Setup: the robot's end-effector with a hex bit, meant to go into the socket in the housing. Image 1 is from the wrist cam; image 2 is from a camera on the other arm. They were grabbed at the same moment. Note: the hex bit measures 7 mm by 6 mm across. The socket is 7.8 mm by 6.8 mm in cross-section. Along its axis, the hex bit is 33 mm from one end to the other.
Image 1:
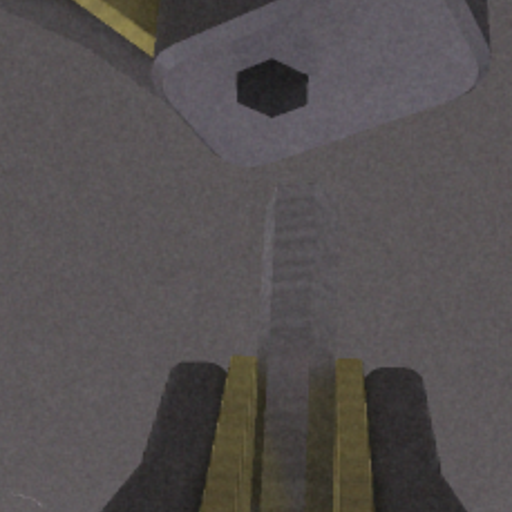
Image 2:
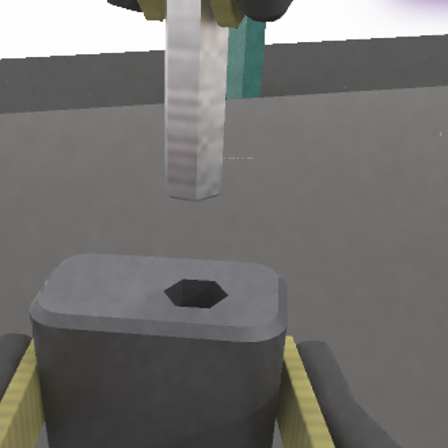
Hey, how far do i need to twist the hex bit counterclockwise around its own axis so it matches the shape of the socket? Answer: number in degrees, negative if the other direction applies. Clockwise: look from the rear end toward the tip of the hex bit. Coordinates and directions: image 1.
17
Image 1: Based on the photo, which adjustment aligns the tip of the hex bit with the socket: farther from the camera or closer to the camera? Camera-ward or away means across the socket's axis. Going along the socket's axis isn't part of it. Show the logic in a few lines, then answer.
Image 1: tip at [302, 202], socket at [271, 89]
Image 2: tip at [192, 192], socket at [195, 293]
Let g be the gap along the axis, d the offset away from image 1's camera, and s the offset to the right in image 1
s ≈ 3.4 mm
In image 1 it looks 9.9 mm out along the axis: 0.72 g + 0.7 d - 0.02 s = 9.9
In image 2 it looks -0.7 mm across the axis (right is positive): 0.6 d - 0.8 s = -0.7
Solving: g = 10.6 mm, d = 3.4 mm
Final answer: Closer
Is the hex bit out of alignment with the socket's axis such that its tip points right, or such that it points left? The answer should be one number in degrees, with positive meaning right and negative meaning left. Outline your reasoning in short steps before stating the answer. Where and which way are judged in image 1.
Tip at [302, 202]
30 mm back along its center line: [291, 499]
If it were straight, that would be at [291, 499]
The difference has a component of 0.0 px left
At about 12.46 px/mm, that's 0.0 / 12.46 = 0.0 mm
Its rear end leans asin(0.0 / 30) = 0° that way
Final answer: 0
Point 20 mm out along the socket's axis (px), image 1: [262, 262]
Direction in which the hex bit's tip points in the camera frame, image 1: [0.04, -0.89, 0.45]
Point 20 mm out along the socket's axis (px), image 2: [200, 118]
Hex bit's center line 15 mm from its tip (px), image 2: [195, 49]
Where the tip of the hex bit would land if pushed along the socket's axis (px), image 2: [190, 274]
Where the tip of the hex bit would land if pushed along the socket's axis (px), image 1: [305, 115]
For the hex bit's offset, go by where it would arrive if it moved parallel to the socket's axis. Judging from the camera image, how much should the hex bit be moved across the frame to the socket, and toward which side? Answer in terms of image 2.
0.7 mm toward the right
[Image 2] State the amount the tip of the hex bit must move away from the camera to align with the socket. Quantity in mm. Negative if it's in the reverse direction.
-4.7
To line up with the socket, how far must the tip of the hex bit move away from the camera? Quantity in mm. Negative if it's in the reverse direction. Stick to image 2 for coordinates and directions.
-4.7
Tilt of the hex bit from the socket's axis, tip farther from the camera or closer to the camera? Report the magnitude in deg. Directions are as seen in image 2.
0 deg
